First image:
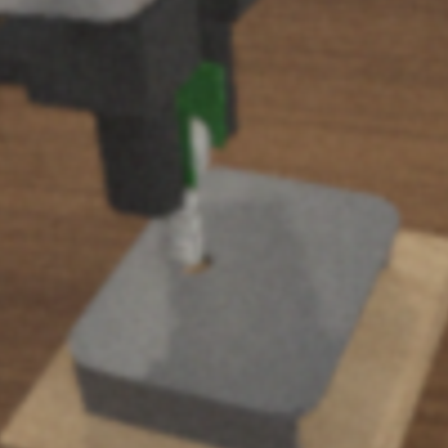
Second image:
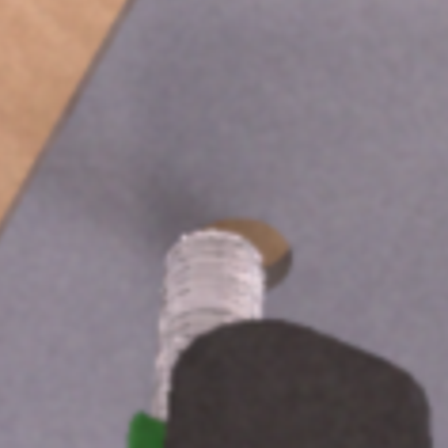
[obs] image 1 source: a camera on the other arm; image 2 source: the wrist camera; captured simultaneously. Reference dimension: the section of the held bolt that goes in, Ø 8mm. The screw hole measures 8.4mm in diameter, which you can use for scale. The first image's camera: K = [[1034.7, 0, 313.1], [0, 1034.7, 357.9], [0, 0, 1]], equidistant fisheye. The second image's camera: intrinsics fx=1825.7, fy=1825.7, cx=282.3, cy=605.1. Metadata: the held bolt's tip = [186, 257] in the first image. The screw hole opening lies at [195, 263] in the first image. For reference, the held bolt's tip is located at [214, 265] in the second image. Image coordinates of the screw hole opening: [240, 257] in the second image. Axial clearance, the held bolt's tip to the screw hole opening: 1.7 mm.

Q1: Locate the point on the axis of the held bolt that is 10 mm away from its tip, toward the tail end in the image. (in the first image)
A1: [182, 223]
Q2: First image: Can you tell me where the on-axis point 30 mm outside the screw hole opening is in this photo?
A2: [184, 158]
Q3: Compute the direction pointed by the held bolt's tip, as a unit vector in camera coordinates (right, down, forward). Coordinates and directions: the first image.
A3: [0.01, 0.71, 0.70]
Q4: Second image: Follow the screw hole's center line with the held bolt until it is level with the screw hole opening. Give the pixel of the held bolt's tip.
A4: [215, 251]
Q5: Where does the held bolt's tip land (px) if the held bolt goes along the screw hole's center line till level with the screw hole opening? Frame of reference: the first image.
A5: [187, 262]
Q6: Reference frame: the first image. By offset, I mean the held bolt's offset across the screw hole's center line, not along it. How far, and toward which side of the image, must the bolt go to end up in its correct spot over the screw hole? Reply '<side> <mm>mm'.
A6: right 2.0mm
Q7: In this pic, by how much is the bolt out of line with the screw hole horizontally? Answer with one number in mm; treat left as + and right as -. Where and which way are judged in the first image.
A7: +2.0 mm
